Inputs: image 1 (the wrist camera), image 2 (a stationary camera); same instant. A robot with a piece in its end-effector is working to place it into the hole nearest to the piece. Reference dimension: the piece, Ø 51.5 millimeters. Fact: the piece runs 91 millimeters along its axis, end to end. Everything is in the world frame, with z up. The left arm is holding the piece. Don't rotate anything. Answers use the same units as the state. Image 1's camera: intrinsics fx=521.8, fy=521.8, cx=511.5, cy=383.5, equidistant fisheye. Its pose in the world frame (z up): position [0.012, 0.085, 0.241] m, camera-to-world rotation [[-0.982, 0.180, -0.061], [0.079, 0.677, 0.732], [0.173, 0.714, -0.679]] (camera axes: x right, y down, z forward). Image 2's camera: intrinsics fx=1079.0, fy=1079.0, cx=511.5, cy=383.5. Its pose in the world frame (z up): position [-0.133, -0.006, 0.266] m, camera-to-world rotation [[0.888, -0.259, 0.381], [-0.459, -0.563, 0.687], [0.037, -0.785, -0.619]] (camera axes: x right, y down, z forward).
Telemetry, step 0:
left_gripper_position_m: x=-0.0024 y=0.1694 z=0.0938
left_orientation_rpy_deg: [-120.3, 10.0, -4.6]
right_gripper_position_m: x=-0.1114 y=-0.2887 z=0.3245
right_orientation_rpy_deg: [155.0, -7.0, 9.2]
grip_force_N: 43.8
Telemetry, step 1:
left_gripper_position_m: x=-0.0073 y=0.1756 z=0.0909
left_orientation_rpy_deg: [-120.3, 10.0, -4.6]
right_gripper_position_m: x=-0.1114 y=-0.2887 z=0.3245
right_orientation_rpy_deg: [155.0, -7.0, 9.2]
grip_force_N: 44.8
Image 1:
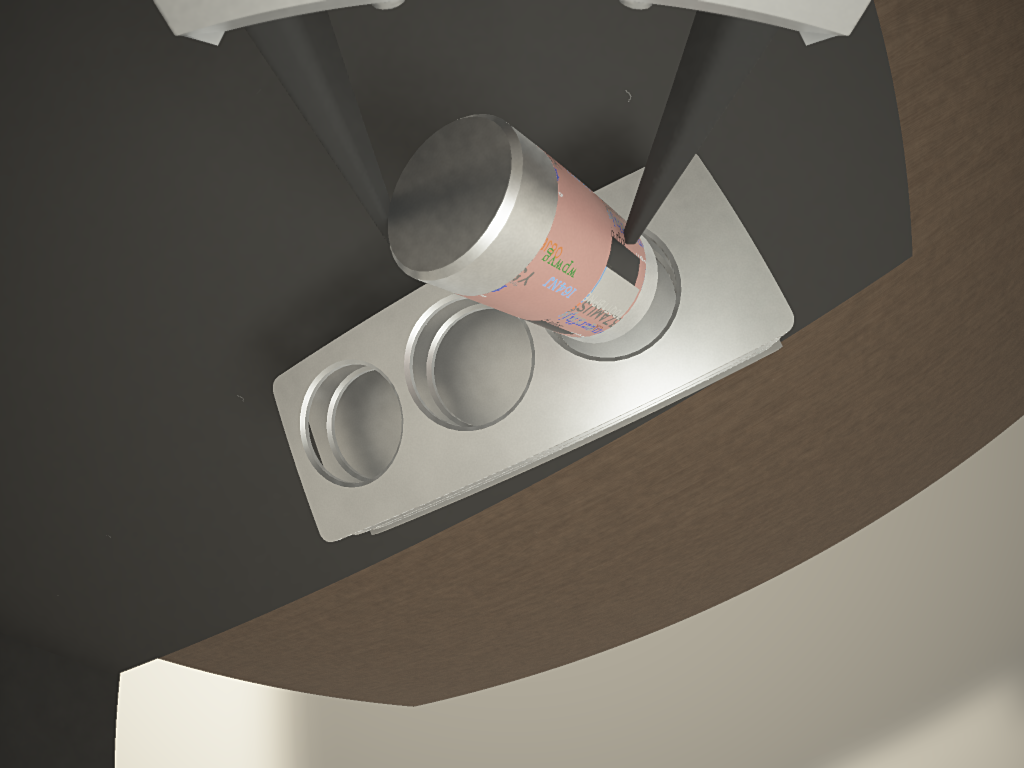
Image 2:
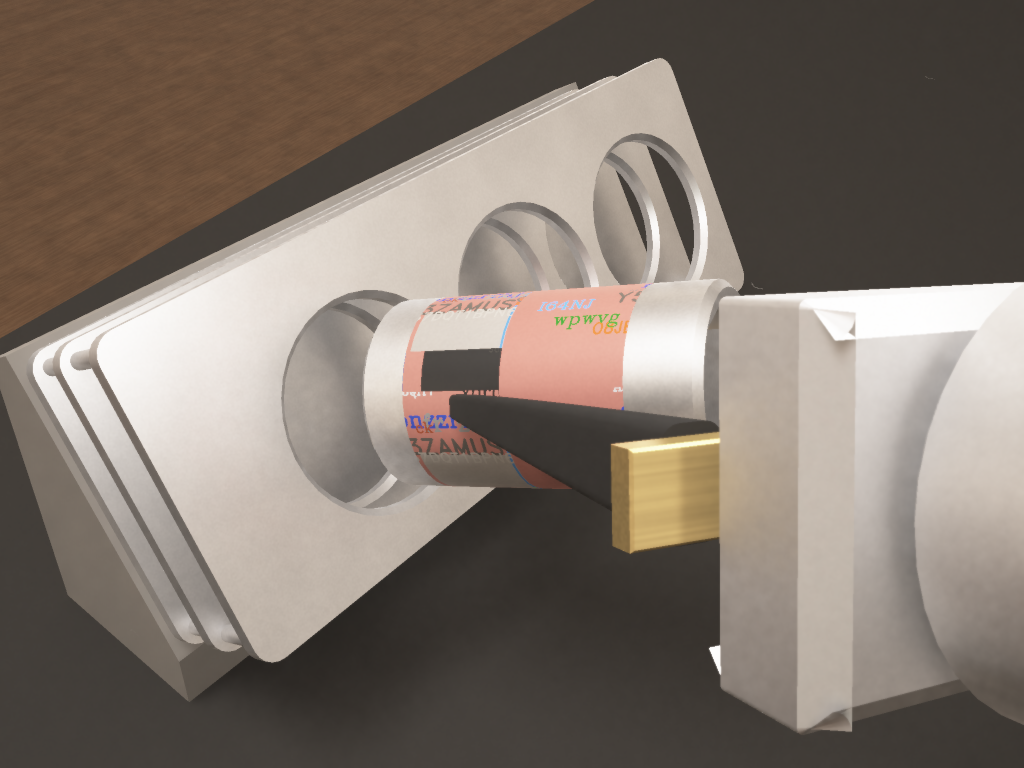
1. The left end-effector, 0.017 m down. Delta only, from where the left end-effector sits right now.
x=0.0000 y=0.0000 z=-0.0170

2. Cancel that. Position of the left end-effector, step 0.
x=-0.0024 y=0.1694 z=0.0938

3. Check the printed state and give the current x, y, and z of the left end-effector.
x=-0.0073 y=0.1756 z=0.0909

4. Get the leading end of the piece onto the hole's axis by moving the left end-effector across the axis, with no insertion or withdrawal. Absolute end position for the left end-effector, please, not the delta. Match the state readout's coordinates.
x=-0.0080 y=0.1744 z=0.0895
